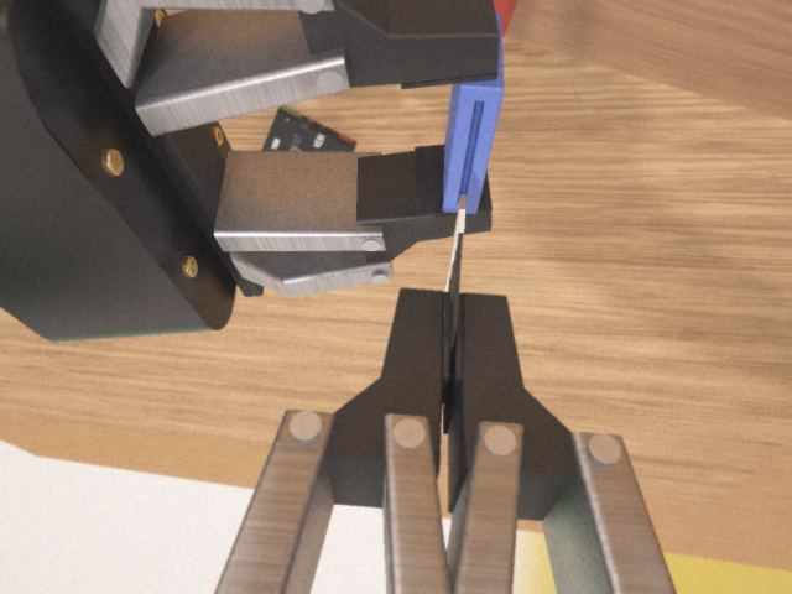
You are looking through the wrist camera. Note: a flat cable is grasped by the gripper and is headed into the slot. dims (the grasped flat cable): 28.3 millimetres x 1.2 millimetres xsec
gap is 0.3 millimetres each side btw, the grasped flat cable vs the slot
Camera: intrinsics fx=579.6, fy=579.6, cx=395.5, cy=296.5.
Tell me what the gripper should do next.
Swing the flat cable's back end 5° to the far side, pivoting on its leading end. Shift the flat cable 2.8 mm right and 11.8 mm to the near side. Then push it straight in.

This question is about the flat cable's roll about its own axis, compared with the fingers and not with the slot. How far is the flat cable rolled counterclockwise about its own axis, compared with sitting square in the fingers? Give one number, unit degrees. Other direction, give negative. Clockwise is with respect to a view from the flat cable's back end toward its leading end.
0

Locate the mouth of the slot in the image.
(469, 158)

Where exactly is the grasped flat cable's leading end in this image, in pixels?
(454, 243)

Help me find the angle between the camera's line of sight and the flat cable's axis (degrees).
48°

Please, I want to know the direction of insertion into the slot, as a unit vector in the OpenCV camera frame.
[0.07, -0.85, 0.52]

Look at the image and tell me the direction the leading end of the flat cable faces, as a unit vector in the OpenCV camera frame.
[0.11, -0.80, 0.59]

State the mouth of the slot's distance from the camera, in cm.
12.3 cm

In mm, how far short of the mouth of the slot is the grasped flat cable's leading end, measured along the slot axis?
12.8 mm

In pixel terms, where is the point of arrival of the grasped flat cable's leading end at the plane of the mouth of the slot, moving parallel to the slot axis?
(455, 197)

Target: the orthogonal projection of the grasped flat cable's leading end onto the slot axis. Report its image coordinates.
(469, 206)

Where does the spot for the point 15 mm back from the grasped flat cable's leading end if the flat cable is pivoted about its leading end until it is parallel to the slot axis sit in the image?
(453, 304)
